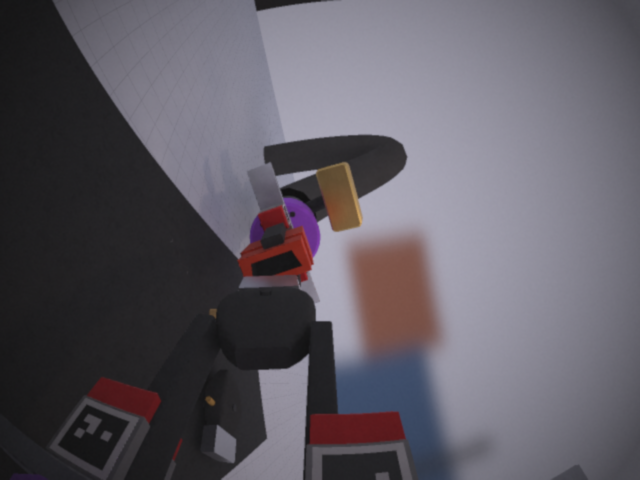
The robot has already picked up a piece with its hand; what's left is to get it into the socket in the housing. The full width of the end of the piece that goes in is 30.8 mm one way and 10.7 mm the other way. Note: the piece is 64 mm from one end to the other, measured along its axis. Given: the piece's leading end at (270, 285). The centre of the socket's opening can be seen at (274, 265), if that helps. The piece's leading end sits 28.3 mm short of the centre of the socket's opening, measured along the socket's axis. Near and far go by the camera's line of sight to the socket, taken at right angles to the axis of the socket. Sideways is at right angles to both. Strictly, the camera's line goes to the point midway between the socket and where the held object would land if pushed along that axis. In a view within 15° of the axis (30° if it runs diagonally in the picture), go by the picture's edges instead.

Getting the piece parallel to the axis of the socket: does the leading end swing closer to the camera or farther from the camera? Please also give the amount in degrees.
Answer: closer, 3°

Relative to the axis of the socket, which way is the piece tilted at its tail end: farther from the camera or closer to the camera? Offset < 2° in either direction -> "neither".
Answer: closer

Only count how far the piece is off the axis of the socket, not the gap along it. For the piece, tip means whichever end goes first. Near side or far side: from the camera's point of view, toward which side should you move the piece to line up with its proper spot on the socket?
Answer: Near side

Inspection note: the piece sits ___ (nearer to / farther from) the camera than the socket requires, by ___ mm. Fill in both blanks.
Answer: Farther from, 2.0 mm

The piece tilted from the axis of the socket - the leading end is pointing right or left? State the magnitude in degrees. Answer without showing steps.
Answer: left, 3°

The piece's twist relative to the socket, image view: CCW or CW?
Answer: CW

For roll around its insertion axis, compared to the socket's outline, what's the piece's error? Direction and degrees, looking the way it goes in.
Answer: Clockwise 17°

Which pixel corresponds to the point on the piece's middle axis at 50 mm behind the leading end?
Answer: (265, 334)

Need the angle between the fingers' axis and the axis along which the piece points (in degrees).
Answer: 12°

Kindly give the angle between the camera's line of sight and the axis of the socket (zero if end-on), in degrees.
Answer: 16°

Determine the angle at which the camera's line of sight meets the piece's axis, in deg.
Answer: 18°

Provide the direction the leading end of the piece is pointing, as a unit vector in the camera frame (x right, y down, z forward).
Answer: [-0.14, -0.14, 0.98]

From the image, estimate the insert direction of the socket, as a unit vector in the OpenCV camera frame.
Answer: [-0.06, -0.17, 0.98]

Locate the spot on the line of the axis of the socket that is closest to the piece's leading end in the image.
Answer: (268, 280)

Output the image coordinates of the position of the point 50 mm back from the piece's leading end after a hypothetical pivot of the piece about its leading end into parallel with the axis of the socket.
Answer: (254, 337)
